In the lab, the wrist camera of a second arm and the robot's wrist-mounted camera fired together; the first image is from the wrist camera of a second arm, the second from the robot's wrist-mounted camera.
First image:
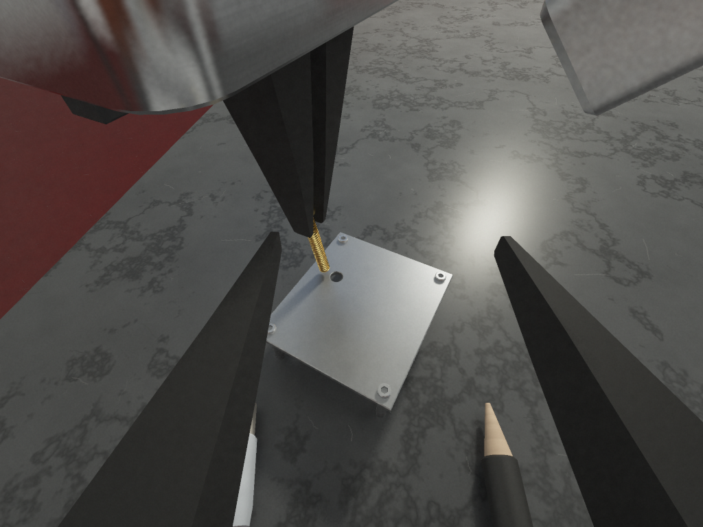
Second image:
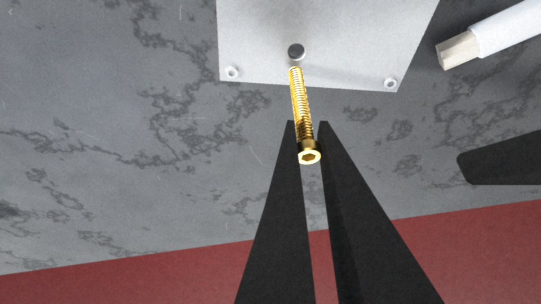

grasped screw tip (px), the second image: [295, 71]
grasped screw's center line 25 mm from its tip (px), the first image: [313, 235]
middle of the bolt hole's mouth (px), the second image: [296, 52]
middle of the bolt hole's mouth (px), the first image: [336, 276]
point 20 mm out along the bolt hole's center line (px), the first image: [334, 251]
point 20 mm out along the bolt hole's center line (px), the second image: [299, 80]
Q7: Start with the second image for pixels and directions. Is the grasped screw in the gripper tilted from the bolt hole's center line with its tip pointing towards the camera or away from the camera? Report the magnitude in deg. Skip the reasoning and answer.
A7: towards, 7.9°
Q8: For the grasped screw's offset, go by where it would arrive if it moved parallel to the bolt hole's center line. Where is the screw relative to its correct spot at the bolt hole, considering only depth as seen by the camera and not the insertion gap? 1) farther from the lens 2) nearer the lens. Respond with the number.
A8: 1
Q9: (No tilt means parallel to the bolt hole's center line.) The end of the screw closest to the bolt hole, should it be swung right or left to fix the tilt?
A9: It should be swung right.
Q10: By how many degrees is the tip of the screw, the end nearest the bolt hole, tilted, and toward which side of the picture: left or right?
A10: 1.6° to the left
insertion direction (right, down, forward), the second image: [0.00, -0.72, 0.69]
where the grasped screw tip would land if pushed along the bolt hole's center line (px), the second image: [294, 67]
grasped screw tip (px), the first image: [324, 268]
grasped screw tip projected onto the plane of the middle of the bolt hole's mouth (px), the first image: [325, 272]
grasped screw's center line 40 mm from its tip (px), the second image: [307, 149]
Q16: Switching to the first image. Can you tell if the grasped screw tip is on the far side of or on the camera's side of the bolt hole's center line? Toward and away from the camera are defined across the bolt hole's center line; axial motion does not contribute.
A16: far side
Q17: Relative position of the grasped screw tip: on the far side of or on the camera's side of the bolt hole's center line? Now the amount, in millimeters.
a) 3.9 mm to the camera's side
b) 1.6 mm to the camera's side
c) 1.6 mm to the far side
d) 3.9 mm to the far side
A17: d
